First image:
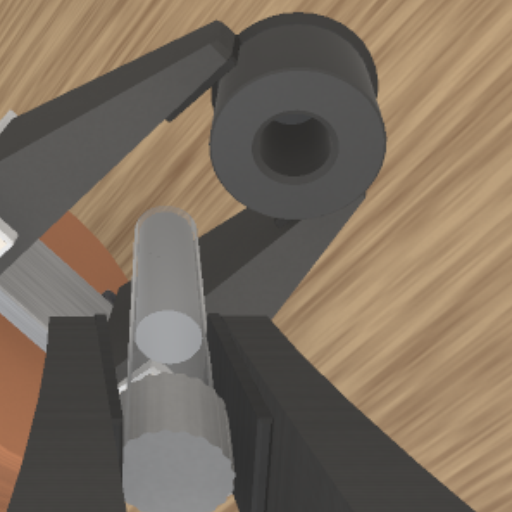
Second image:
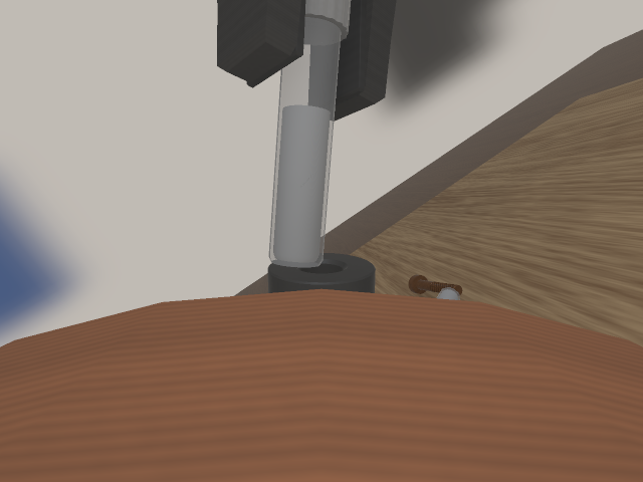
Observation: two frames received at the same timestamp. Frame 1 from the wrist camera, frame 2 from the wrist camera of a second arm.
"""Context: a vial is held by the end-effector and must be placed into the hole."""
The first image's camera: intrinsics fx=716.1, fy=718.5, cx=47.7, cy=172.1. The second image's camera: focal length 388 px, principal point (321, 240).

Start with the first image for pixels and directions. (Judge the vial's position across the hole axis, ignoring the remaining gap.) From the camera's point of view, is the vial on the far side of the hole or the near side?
The far side
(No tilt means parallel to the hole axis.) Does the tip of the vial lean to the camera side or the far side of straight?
It leans to the far side, by 2.3°.
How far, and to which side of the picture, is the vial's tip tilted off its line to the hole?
8.0° to the left
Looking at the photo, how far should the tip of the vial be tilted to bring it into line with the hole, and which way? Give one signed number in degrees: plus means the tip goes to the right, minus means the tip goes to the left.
8.0°
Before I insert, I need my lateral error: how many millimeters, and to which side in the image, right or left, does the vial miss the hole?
18.7 mm, left
